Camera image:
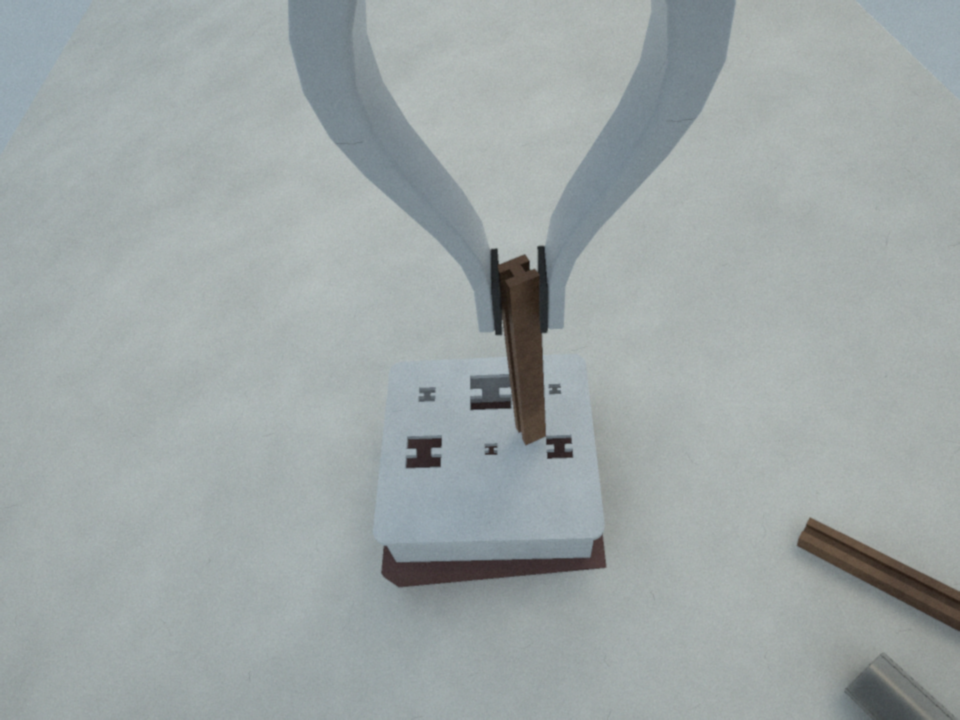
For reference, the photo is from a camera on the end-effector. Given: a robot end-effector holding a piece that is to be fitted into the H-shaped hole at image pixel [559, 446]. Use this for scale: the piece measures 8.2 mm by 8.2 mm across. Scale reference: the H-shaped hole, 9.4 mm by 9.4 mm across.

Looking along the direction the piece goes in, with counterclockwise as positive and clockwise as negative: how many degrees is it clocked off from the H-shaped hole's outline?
24°

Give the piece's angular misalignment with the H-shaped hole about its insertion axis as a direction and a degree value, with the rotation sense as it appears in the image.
anticlockwise 24 deg

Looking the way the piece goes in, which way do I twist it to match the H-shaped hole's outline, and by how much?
Clockwise, 24°

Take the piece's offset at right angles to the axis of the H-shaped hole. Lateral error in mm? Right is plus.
-10.3 mm

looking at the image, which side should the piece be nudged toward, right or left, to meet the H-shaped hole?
right

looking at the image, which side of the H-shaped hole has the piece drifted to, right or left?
left

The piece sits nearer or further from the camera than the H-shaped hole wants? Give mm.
Further, 3.4 mm.

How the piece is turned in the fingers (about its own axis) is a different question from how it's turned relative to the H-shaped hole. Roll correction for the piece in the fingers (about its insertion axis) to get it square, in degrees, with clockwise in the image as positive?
24°

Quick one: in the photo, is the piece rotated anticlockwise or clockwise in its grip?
It's rotated anticlockwise in its grip.
